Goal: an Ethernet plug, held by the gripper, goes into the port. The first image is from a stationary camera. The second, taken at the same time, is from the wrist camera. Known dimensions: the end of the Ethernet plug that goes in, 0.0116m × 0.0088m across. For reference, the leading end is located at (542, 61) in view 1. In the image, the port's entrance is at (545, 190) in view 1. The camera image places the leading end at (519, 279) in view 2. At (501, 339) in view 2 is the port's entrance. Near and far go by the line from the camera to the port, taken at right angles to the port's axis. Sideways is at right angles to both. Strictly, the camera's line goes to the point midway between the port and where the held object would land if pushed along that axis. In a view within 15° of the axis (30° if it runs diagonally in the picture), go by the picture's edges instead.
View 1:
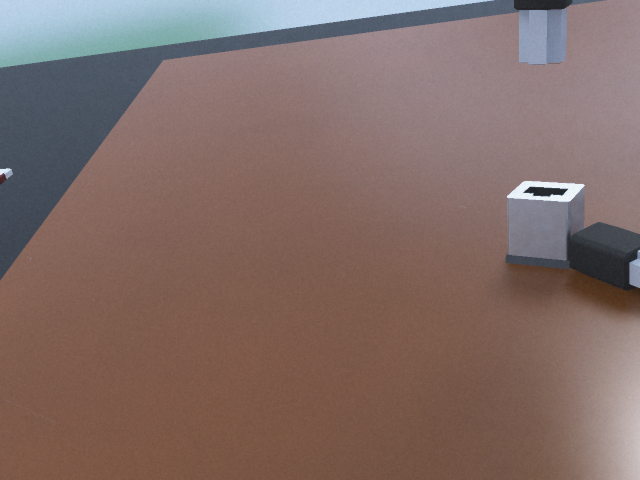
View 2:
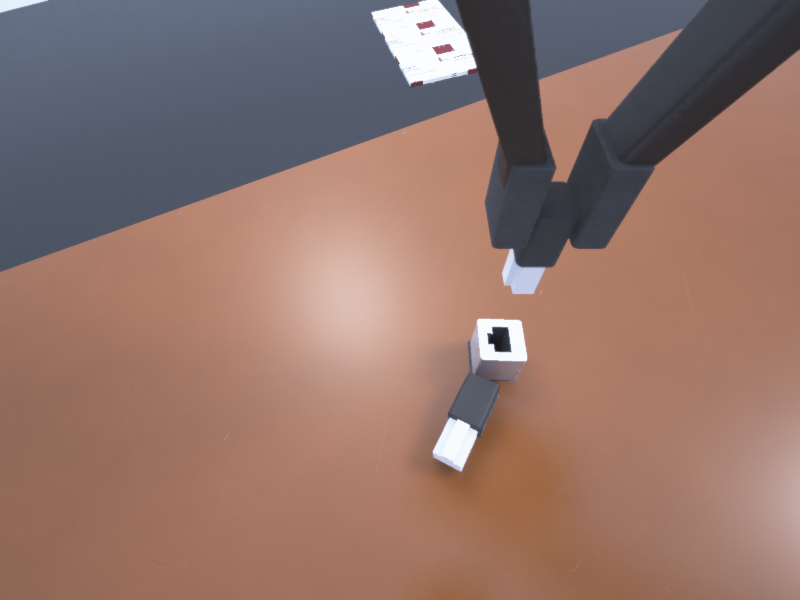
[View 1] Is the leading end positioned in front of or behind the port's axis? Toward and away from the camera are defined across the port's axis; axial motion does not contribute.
In front
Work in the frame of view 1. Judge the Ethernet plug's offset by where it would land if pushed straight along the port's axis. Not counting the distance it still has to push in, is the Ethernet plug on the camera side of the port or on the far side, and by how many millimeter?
On the camera side, 2.5 mm.
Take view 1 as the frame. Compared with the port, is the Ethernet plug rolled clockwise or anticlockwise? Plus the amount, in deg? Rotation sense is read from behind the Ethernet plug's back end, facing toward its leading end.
Anticlockwise, 2 degrees
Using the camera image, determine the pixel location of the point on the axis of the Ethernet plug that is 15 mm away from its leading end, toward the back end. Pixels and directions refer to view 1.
(543, 7)
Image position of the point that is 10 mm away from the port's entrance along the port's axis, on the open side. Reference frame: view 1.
(545, 158)
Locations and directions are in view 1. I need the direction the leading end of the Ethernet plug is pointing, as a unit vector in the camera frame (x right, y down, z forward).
[0.07, 0.93, 0.35]
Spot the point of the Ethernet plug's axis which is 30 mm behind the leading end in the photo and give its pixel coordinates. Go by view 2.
(546, 213)
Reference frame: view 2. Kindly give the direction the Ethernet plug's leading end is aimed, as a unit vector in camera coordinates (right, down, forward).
[0.00, 0.55, 0.83]
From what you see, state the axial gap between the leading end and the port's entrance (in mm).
39.0 mm
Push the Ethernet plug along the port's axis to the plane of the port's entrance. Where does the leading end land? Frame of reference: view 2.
(495, 339)
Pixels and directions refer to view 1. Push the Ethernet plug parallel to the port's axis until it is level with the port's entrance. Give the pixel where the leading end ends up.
(543, 193)
